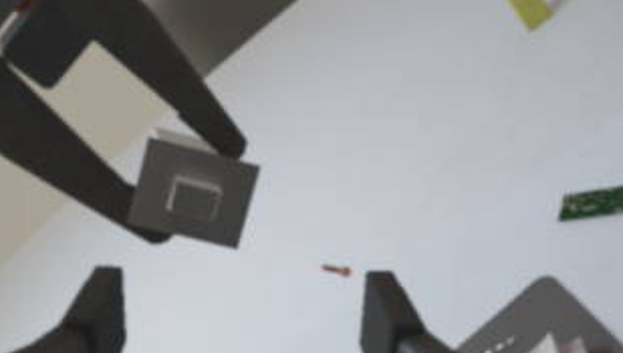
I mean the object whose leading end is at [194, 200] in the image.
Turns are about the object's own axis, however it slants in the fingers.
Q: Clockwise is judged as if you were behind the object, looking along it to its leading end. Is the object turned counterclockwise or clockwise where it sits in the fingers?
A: clockwise
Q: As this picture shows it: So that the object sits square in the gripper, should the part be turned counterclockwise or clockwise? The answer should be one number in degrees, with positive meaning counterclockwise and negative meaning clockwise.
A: -26
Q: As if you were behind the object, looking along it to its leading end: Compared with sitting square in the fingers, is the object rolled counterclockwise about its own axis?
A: no
